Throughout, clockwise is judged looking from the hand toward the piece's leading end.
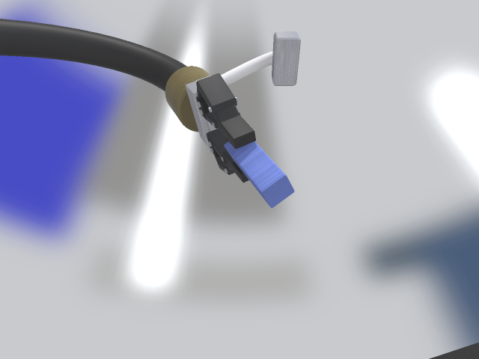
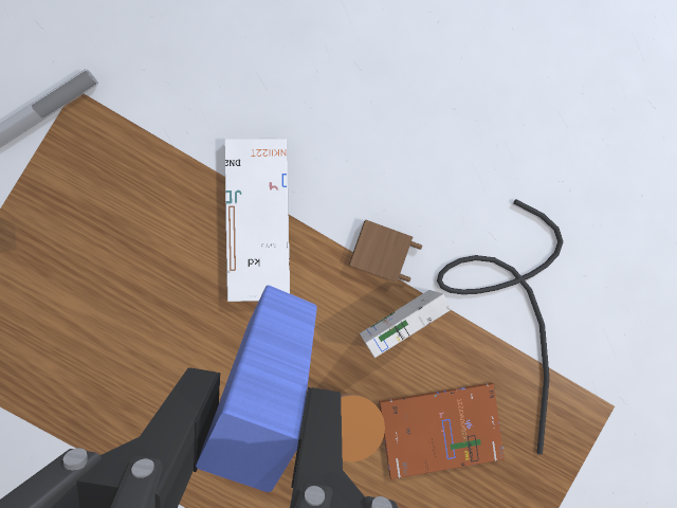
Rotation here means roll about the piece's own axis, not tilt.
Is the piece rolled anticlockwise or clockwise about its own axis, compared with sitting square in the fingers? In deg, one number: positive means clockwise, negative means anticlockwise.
+17
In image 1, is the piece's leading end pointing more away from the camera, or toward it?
Toward
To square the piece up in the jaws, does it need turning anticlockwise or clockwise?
Anticlockwise
